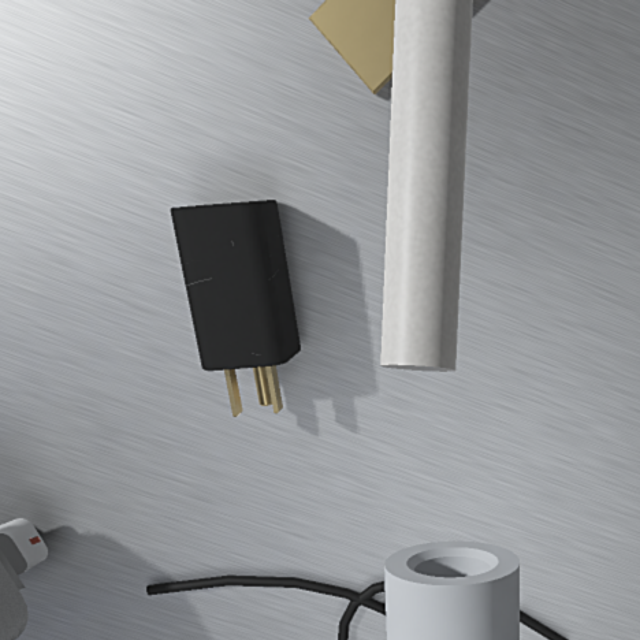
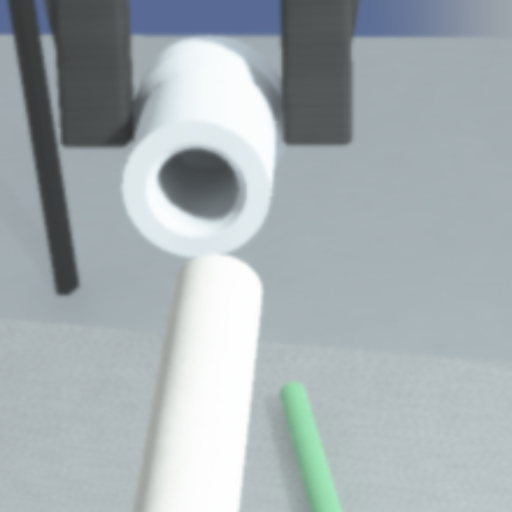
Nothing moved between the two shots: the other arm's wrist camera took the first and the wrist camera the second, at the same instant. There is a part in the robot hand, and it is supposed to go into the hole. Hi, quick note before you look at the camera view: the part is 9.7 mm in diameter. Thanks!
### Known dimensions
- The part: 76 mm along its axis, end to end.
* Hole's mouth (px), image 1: (452, 561)
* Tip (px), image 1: (418, 368)
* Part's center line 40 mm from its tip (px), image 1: (432, 53)
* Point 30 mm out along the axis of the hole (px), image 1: (449, 340)
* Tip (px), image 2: (217, 290)
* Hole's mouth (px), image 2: (196, 190)
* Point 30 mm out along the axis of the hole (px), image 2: (175, 300)
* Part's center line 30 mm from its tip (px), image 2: (188, 486)
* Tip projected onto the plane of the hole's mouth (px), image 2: (230, 195)
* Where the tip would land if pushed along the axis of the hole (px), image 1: (422, 559)

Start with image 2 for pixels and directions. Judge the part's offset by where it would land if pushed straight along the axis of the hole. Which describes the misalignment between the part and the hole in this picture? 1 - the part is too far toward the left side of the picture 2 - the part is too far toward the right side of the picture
2

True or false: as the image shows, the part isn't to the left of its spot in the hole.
True

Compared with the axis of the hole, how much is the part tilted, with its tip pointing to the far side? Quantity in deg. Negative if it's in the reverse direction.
-12

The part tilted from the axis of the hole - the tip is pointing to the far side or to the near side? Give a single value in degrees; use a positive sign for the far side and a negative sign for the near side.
-12

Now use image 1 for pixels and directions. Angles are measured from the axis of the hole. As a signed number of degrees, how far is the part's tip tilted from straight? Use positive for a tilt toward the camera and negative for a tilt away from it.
+11°

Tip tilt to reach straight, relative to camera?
11° away from the camera.
